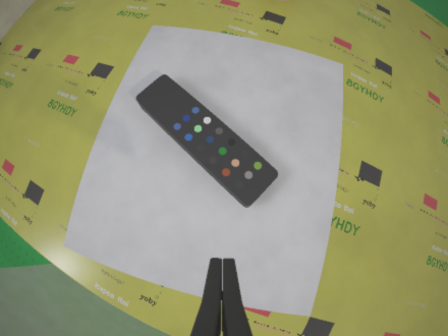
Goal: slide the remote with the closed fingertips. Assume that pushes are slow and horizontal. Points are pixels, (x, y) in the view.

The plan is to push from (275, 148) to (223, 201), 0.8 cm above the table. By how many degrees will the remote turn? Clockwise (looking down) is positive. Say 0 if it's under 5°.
36
